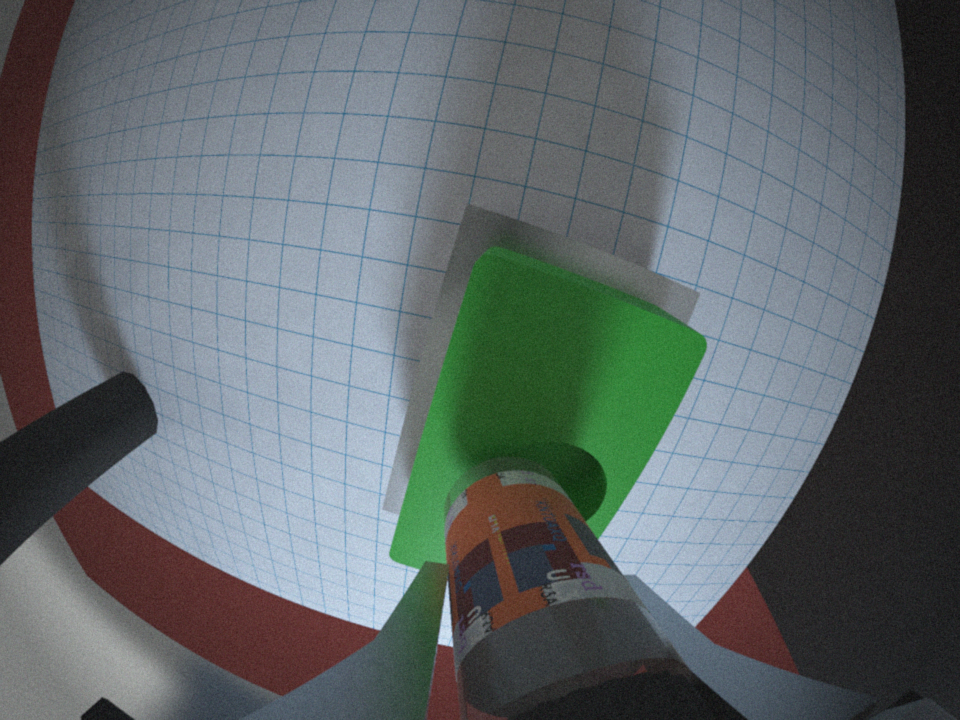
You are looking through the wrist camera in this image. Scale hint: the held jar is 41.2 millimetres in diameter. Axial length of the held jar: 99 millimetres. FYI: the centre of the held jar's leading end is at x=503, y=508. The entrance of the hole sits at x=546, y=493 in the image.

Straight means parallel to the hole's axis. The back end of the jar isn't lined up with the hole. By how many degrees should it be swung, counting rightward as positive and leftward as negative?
-12°
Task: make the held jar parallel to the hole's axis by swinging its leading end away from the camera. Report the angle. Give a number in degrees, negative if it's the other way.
-11
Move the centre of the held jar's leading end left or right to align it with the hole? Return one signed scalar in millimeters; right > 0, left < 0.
15.3
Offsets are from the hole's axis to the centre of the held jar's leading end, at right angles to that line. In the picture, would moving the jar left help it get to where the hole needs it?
No
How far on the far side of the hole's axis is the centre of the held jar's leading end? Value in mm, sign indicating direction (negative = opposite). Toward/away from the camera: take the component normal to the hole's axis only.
0.6
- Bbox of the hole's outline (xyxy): [485, 441, 606, 535]
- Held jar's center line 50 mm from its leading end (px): x=538, y=607
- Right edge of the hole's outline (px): x=606, y=488
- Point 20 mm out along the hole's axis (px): x=550, y=531
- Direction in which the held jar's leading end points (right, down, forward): [-0.12, -0.13, 0.98]
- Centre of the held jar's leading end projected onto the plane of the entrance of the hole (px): x=504, y=495
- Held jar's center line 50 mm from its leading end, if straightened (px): x=496, y=633
